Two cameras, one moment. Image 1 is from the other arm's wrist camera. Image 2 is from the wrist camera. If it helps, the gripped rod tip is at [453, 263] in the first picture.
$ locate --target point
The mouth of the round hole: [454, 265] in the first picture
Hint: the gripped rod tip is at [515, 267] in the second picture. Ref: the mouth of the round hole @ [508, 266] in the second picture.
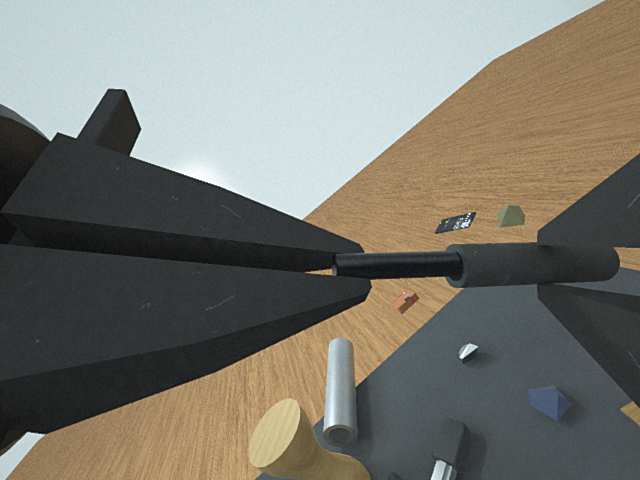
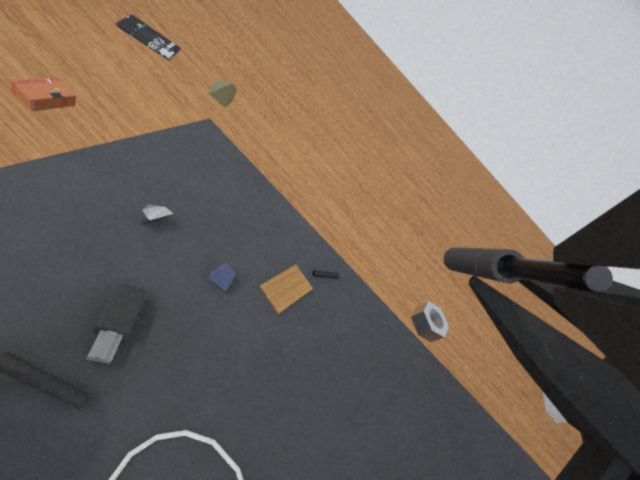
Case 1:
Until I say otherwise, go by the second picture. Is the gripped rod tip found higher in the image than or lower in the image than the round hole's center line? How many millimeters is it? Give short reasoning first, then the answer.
Tip at [515, 267], round hole at [508, 266]
Gap along the axis ≈ 1.0 mm
Pushed straight in, it lands at [513, 267]
Its miss has a component of 0.0 px down in the image
Scale that way ≈ 3.0 px/mm
Offset = 0.0 / 3.0 = 0.0 mm
=> 0.0 mm
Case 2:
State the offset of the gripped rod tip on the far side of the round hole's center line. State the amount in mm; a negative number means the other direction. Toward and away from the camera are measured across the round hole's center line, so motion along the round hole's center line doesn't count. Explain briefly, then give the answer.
The second picture: tip at [515, 267], round hole at [508, 266]
The first picture: tip at [453, 263], round hole at [454, 265]
Let g be the gap along the axis, d the offset away from the second picture's camera, and s the offset downward in the second picture
s ≈ 0.0 mm
In the second picture it looks 1.8 mm out along the axis: 0.5 g + 0.87 d = 1.8
In the first picture it looks 0.1 mm out along the axis: 0.85 g - 0.49 d - 0.22 s = 0.1
Solving: g = 1.0 mm, d = 1.5 mm
=> 1.5
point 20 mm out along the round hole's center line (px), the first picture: [380, 268]
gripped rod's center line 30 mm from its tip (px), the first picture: [339, 267]
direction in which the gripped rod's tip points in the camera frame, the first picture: [0.99, -0.02, 0.15]
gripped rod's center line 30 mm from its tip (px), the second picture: [594, 277]
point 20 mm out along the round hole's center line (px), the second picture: [552, 272]
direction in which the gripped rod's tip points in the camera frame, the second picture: [0.04, 0.01, 1.00]
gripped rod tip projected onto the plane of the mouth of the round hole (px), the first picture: [457, 263]
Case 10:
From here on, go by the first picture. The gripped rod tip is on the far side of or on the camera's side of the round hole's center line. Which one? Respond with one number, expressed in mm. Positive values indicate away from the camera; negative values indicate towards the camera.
-1.4
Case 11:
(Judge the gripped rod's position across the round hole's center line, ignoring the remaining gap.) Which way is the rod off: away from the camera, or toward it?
toward
